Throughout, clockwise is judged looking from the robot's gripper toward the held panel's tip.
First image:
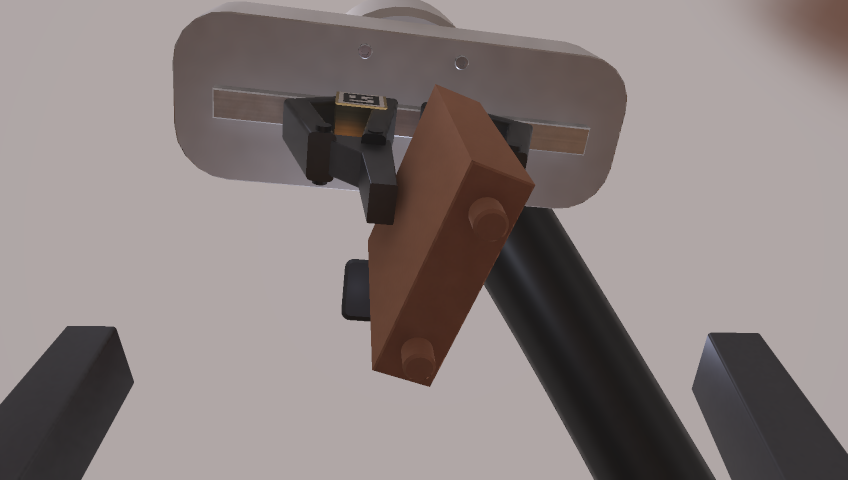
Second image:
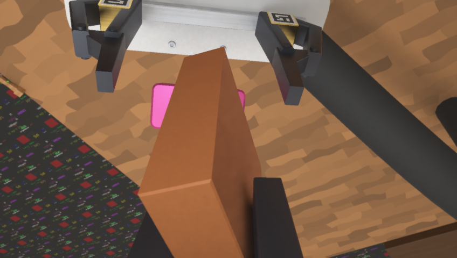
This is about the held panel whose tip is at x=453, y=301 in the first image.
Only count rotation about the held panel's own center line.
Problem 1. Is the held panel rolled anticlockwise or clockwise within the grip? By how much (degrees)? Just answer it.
anticlockwise, 15.8 degrees

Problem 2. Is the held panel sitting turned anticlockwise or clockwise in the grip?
anticlockwise
